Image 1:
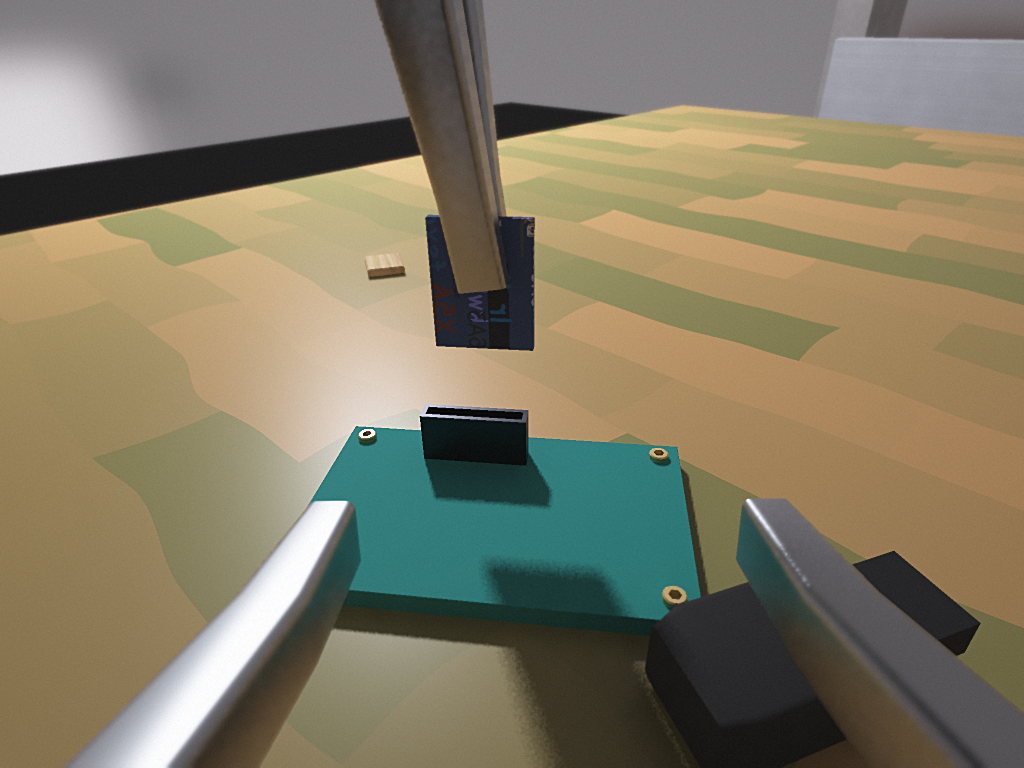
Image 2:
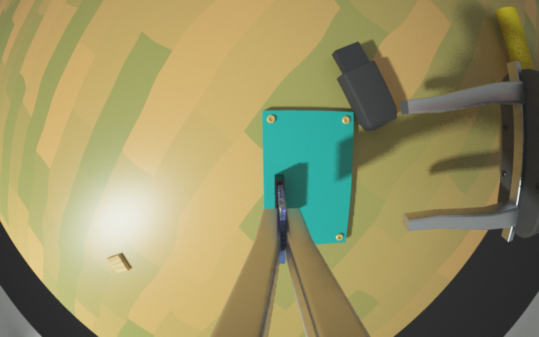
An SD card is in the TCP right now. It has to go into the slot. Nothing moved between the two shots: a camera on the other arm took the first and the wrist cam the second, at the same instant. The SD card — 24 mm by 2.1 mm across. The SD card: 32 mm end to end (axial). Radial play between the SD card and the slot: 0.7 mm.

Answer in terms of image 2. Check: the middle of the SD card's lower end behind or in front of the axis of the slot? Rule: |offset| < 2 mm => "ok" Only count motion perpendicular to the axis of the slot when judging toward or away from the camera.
in front

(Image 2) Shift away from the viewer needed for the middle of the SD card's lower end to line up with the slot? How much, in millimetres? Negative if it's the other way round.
3.5
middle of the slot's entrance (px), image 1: (474, 413)
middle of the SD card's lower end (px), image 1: (485, 347)
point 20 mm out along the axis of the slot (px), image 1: (470, 344)
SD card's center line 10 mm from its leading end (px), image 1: (483, 309)
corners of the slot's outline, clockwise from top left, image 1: (428, 406), (523, 412), (521, 419), (425, 413)
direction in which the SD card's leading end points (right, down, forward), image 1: [0.01, 0.86, 0.51]
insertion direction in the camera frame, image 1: [0.01, 0.86, 0.51]
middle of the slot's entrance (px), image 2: (279, 202)
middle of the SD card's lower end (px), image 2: (280, 207)
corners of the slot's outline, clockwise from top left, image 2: (276, 181), (282, 181), (282, 221), (276, 221)
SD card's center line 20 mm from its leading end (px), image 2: (281, 224)
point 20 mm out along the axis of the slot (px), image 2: (280, 214)
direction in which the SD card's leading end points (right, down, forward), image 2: [0.02, -0.18, 0.98]
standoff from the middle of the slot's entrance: 19.5 mm
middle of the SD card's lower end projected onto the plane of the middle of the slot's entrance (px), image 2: (279, 196)
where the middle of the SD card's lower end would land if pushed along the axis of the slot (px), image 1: (487, 413)
